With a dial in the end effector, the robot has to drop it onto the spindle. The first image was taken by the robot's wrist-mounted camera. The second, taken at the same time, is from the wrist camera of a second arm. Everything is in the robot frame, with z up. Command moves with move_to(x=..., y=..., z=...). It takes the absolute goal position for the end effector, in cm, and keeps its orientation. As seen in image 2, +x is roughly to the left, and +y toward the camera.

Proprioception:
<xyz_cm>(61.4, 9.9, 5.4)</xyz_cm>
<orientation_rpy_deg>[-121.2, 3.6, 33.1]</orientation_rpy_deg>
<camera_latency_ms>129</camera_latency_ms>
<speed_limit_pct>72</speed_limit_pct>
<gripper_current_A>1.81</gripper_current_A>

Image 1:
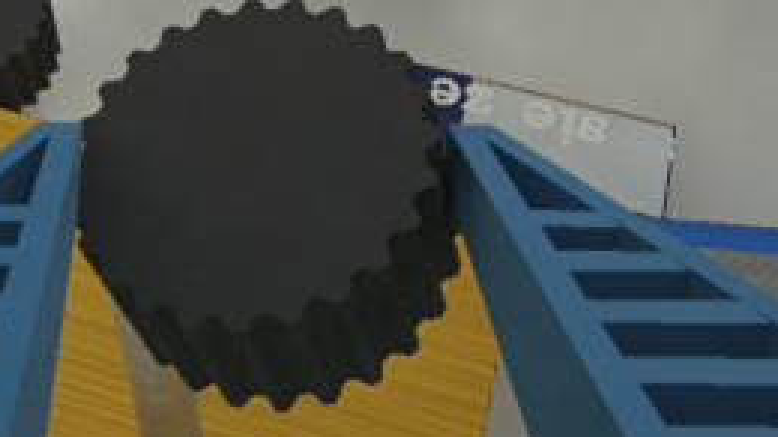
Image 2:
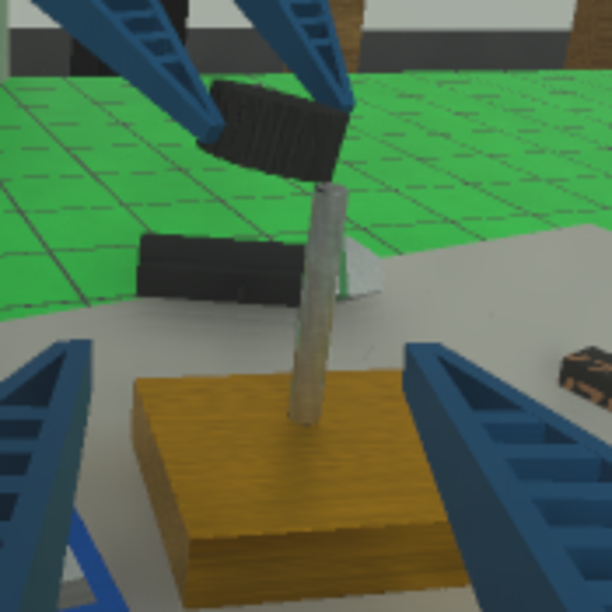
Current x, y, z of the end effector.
(61.4, 9.9, 5.4)
